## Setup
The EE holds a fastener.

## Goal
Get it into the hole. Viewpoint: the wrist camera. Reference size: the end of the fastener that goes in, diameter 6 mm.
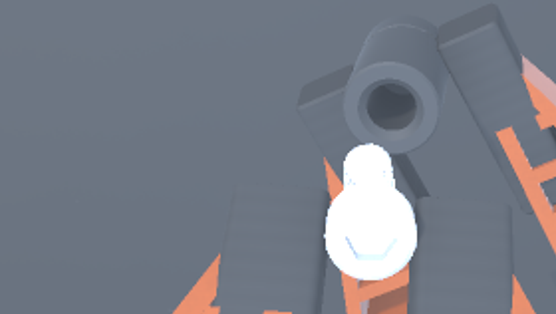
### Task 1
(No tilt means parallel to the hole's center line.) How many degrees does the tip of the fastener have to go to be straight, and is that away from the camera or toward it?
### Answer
11°, toward the camera

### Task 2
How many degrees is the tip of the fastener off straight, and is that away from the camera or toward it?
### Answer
11°, away from the camera

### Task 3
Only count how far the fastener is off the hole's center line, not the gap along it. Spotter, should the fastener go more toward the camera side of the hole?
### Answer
No

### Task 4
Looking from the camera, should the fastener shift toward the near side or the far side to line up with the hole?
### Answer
Far side

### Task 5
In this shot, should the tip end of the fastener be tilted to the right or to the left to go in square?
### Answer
It should be tilted to the right.

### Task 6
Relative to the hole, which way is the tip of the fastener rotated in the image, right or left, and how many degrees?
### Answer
Left, 5 degrees

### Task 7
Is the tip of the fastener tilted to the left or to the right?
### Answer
The tip is tilted to the left.
